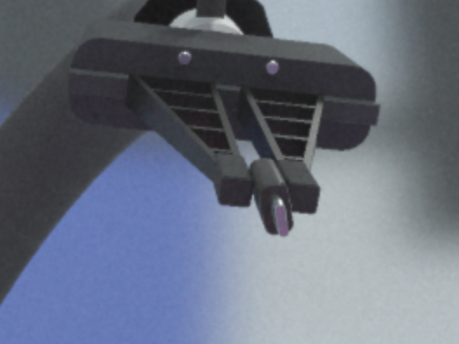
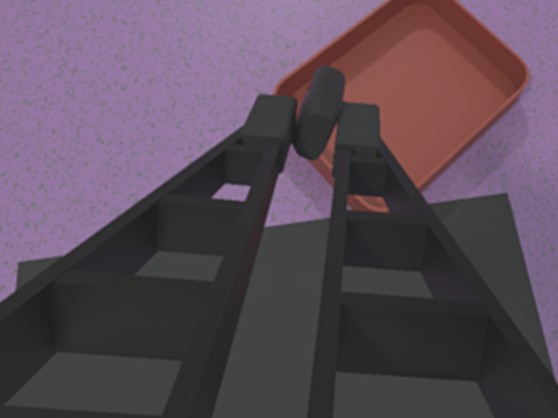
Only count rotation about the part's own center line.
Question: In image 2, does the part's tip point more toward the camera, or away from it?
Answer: Away
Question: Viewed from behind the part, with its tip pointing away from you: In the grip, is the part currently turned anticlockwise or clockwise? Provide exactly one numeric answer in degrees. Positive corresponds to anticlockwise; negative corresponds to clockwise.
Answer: -17
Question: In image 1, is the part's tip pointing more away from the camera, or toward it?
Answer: Toward
